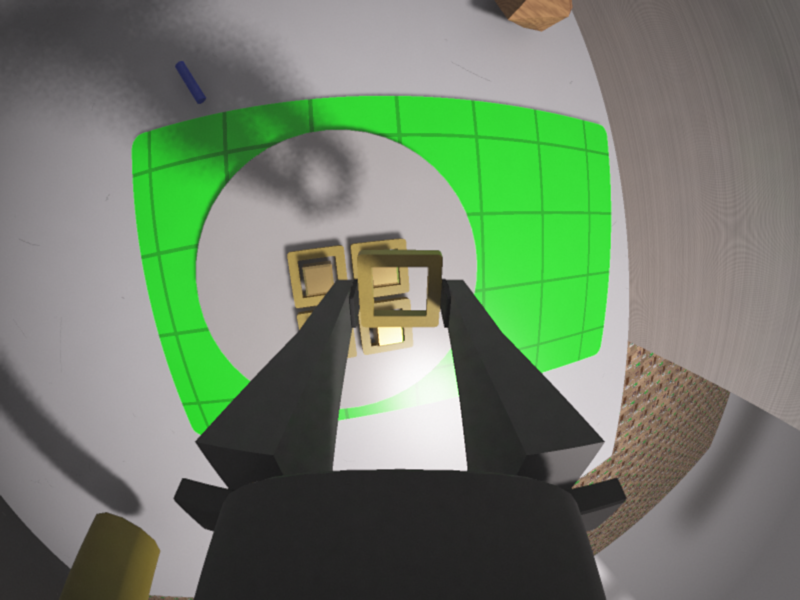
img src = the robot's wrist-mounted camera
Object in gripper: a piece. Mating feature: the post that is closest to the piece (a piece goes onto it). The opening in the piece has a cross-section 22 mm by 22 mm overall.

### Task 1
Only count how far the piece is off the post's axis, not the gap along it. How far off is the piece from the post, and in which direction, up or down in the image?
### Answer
2.1 mm up
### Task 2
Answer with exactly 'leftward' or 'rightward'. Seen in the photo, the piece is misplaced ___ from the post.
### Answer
leftward
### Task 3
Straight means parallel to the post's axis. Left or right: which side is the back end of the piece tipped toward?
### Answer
Left
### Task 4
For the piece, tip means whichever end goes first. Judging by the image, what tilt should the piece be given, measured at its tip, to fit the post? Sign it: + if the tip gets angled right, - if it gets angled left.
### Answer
-14°
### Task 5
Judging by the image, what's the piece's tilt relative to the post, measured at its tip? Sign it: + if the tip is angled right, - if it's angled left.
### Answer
14°
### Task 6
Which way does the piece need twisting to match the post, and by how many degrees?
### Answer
Counterclockwise, 3°
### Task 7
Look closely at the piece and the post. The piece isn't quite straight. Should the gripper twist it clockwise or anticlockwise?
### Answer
anticlockwise
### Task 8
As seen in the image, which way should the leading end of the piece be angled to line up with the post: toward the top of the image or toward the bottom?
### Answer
bottom
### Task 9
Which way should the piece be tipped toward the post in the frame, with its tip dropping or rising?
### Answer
dropping
